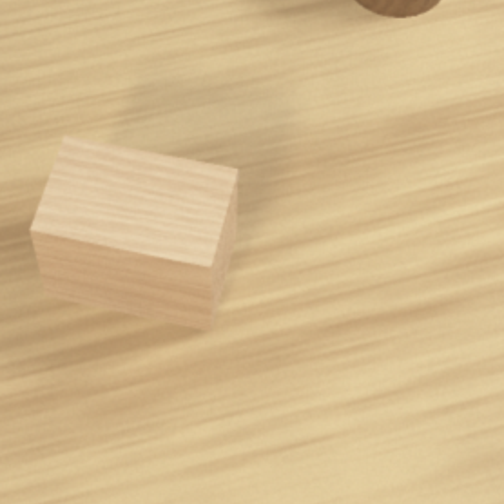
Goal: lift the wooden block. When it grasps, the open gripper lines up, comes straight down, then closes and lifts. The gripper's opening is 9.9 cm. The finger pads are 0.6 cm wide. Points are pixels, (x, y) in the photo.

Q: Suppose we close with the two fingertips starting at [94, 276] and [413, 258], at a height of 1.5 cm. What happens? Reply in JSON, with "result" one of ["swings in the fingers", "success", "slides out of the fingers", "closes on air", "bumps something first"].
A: {"result": "bumps something first"}
